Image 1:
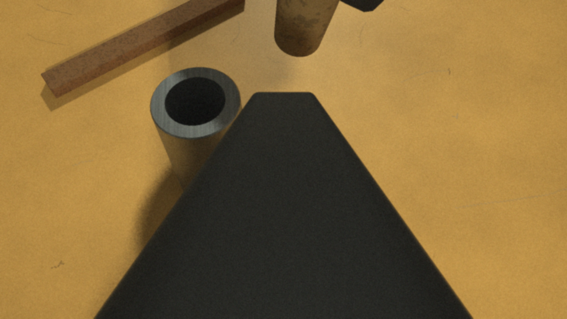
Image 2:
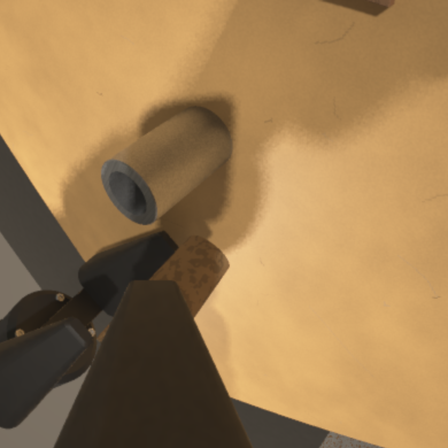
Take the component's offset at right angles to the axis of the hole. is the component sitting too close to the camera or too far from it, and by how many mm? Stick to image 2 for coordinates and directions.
too close to the camera, 20.0 mm

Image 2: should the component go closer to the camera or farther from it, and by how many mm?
farther from the camera, 20.0 mm

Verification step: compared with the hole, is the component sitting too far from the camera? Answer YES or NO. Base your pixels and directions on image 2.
NO

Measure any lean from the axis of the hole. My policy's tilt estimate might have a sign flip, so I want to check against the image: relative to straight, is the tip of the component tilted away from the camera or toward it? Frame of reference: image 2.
The tip is tilted toward the camera.

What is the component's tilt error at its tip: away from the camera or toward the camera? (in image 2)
The tip is off by 10° toward the camera.

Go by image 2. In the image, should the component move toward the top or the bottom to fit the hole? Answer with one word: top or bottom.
top

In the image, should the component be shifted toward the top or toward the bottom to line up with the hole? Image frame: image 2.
Toward the top

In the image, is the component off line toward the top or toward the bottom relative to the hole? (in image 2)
Toward the bottom

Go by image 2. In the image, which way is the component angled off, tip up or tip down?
Tip up

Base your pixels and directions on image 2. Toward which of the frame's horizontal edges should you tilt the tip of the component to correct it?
Toward the bottom edge
